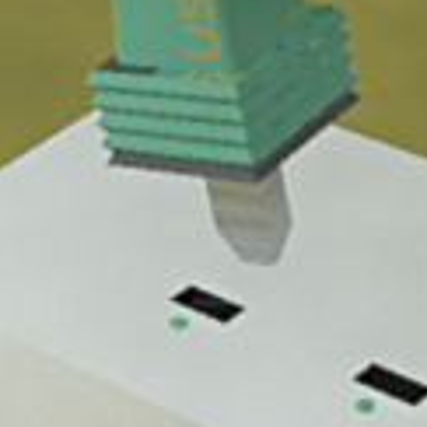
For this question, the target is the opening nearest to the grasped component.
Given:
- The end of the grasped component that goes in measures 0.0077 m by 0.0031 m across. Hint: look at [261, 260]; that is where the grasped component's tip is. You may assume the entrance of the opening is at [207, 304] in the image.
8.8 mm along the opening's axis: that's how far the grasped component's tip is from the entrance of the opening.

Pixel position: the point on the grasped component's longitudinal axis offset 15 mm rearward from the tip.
[232, 125]

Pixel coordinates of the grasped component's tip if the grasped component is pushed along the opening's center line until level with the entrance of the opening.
[266, 331]

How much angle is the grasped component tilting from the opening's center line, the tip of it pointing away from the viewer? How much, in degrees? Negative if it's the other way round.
-6

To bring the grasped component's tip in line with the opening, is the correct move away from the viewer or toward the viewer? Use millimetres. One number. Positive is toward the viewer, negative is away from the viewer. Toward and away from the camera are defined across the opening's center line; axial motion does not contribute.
-6.3

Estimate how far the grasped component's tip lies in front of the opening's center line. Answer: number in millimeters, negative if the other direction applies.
6.3

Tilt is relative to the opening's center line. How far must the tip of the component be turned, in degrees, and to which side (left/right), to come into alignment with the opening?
7 degrees, left

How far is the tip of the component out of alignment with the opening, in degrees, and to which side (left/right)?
7 degrees, right
